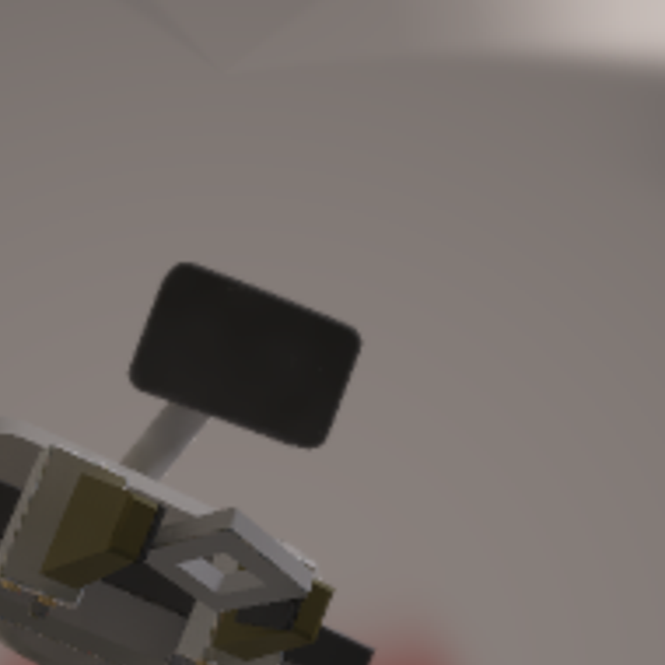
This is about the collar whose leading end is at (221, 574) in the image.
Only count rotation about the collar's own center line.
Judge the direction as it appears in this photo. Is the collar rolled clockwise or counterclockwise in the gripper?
clockwise

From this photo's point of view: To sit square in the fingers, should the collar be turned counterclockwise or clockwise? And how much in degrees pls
counterclockwise, 21 degrees

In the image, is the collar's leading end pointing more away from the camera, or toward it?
toward
